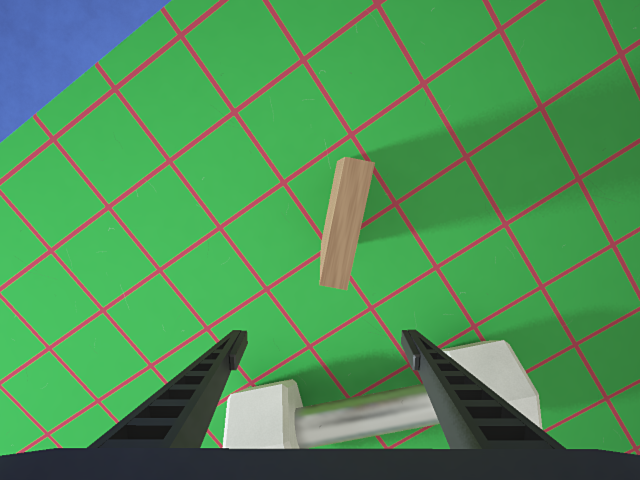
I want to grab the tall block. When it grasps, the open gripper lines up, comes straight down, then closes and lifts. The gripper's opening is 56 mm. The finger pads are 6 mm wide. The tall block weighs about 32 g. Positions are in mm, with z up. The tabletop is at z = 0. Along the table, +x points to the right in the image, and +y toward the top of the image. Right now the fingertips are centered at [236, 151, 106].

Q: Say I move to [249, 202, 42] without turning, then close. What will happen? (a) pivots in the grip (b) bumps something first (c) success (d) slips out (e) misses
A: c
